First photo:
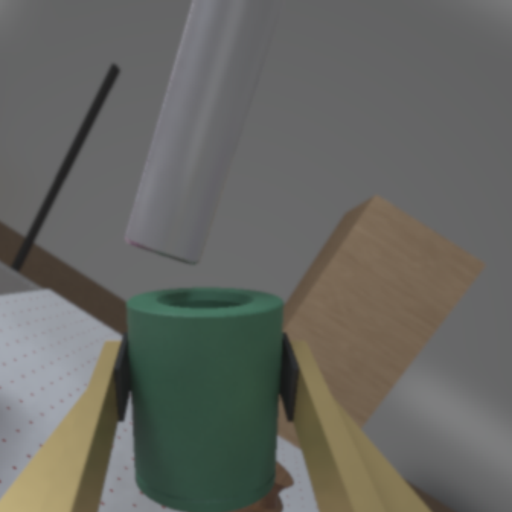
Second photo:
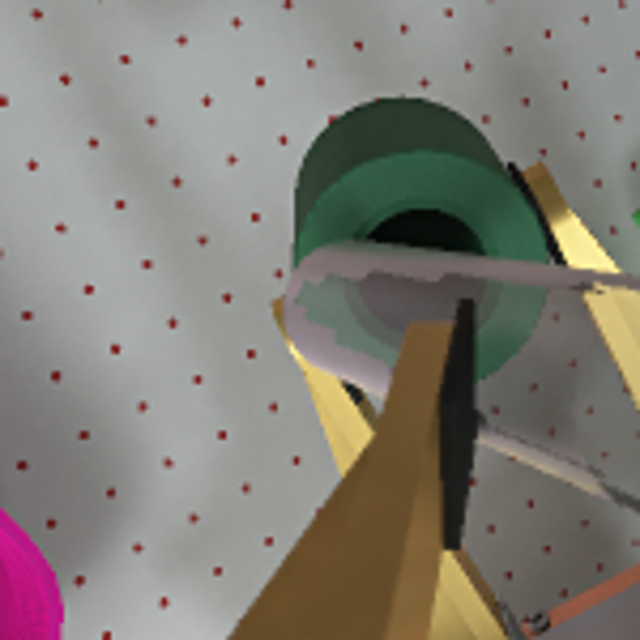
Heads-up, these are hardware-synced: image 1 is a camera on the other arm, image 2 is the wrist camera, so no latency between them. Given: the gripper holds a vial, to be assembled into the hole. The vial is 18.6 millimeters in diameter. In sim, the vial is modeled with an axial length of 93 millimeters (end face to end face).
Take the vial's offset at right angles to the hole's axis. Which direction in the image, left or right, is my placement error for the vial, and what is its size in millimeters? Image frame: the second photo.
Left, 11.0 mm
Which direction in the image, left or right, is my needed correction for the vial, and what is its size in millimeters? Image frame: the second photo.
Right, 11.0 mm
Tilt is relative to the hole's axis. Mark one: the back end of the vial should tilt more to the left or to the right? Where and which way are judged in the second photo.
left
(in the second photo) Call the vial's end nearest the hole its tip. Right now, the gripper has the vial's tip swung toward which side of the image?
Left
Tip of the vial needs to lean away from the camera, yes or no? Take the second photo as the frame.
No
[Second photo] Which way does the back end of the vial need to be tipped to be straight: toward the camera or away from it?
The back end needs to be tipped away from the camera.
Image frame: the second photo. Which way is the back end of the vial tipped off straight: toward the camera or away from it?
The back end is tipped toward the camera.
